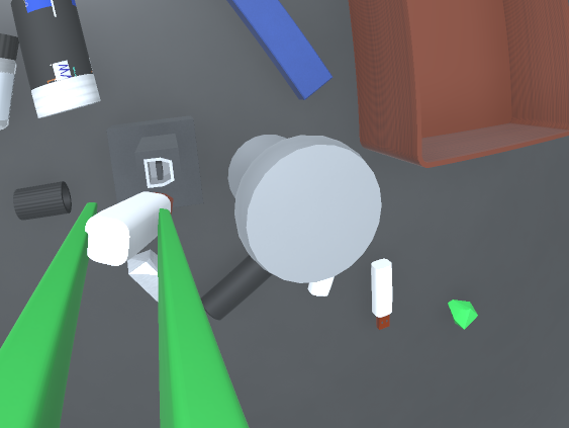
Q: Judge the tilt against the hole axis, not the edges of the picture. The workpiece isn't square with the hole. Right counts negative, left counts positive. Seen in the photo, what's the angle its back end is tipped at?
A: 15°

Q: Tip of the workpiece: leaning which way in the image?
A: Right

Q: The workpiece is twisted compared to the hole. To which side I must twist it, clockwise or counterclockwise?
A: Counterclockwise

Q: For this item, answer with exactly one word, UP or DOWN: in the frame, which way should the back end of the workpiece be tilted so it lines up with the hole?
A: DOWN

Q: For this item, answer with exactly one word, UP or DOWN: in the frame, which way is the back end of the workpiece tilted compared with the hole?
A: UP

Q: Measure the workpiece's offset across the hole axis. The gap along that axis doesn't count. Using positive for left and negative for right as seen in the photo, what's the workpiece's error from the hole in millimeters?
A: -1 mm

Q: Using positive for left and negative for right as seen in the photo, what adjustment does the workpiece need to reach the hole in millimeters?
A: +1 mm

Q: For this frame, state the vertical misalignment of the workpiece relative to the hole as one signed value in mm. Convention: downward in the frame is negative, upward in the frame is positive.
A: -9 mm

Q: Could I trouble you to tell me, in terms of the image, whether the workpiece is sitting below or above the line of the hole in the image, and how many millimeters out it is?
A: Below, 9 mm

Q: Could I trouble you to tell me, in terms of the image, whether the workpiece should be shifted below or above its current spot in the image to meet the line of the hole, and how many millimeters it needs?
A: Above, 9 mm
